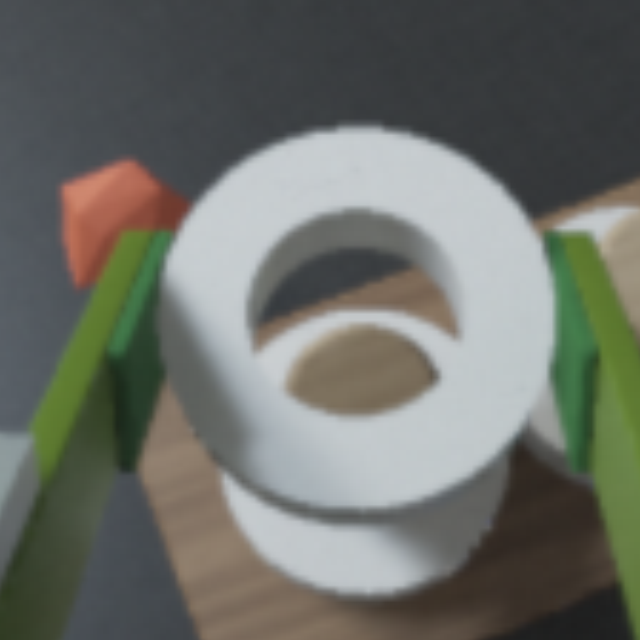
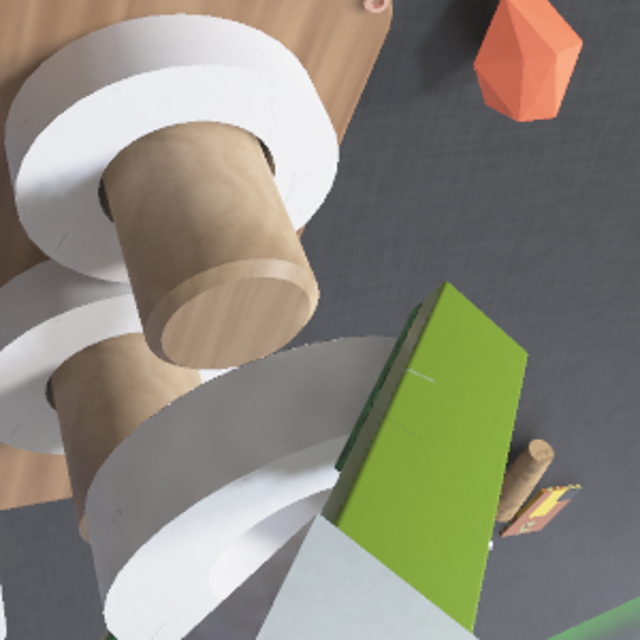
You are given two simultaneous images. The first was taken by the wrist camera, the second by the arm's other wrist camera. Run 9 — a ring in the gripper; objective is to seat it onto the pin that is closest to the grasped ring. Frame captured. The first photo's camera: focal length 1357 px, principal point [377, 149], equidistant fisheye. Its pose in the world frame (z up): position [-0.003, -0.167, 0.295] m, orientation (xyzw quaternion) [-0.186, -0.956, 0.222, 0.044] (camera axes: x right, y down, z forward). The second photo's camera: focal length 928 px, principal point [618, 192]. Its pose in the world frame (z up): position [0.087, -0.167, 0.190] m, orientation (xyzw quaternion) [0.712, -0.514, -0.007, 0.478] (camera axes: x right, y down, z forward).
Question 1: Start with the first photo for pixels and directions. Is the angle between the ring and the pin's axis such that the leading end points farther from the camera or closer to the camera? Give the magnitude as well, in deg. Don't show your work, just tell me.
0°
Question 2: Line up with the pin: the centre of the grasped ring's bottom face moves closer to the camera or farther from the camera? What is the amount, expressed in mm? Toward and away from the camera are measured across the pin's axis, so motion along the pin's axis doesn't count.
Closer, 1.0 mm
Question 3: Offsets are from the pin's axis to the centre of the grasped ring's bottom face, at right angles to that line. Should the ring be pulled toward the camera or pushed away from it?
pulled
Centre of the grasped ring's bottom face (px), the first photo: [357, 343]
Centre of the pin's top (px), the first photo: [363, 398]
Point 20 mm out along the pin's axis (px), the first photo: [361, 357]
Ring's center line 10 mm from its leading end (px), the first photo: [356, 318]
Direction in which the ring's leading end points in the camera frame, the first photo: [0.00, 0.44, 0.90]
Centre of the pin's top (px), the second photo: [238, 325]
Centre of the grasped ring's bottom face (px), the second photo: [291, 453]
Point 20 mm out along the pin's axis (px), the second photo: [277, 437]
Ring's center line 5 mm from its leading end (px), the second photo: [302, 485]
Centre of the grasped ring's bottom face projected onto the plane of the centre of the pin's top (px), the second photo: [246, 323]
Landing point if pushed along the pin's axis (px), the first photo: [359, 391]
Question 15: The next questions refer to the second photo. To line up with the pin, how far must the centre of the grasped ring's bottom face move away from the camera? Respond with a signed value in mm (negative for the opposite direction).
-0.4
